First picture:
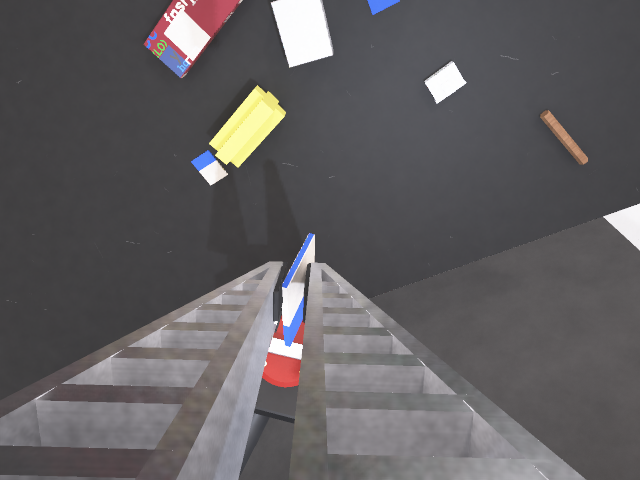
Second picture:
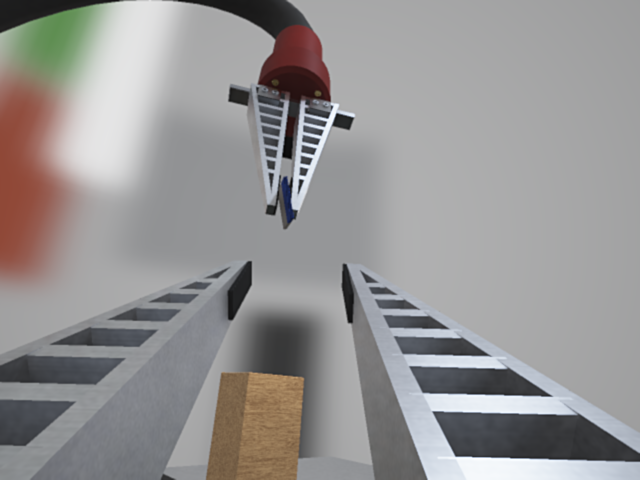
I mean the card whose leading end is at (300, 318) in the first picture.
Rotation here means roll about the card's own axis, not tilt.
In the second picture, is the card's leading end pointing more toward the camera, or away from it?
toward
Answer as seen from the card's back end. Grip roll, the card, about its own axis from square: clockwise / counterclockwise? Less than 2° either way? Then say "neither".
clockwise
